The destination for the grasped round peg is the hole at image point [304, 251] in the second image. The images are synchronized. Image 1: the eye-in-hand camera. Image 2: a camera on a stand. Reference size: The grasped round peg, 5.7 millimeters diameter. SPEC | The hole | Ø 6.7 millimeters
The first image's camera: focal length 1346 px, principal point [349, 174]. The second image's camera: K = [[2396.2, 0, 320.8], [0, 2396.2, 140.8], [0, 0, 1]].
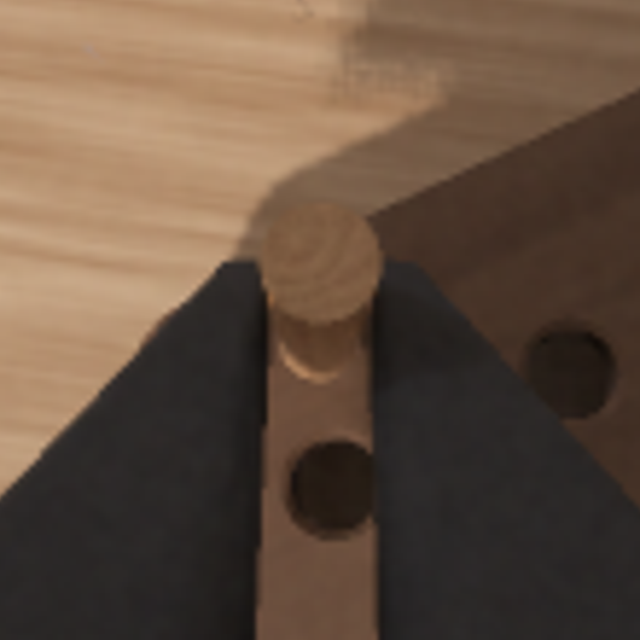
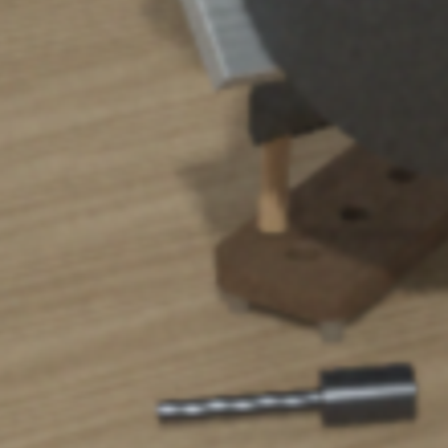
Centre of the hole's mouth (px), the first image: [335, 484]
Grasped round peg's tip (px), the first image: [319, 341]
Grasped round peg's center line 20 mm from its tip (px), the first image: [320, 305]
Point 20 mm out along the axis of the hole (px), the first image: [305, 484]
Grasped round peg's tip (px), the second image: [272, 226]
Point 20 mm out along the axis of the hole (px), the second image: [300, 161]
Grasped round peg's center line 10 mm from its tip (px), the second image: [274, 181]
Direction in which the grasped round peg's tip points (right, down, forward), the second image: [-0.05, 0.91, 0.40]
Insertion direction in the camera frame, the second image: [0.03, 0.89, 0.45]
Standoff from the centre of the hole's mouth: 0.14 cm
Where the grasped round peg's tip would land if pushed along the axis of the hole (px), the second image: [272, 233]
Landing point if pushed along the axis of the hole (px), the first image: [321, 343]
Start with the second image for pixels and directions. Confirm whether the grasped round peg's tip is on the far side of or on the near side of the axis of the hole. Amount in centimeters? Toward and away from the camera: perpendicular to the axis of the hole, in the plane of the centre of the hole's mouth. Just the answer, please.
Far side, 0.82 cm
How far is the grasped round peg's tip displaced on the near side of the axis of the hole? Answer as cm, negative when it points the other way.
-0.82
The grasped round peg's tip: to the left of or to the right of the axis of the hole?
Left
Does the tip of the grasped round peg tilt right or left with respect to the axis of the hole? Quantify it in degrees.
Left, 5°
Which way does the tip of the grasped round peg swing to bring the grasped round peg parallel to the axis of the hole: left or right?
Right
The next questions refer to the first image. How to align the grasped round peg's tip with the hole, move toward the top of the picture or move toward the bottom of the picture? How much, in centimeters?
Down, 1.01 cm
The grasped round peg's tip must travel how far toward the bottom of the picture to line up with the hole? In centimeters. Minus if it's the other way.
+1.01
